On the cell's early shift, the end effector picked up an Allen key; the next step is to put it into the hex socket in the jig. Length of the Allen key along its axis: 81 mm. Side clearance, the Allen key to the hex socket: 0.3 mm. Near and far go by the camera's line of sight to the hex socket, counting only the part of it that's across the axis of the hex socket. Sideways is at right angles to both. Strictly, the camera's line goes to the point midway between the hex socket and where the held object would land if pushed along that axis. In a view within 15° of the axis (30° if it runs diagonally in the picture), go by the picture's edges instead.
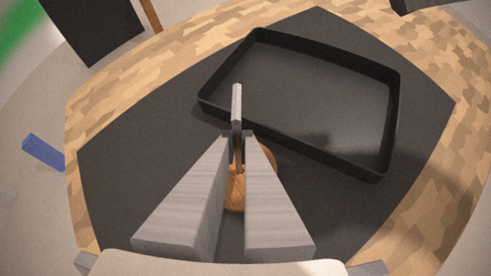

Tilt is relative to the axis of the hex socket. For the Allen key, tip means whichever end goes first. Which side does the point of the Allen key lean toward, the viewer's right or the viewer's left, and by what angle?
The viewer's left, 8°

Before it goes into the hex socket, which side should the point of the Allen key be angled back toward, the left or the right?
It should be angled back toward the right.
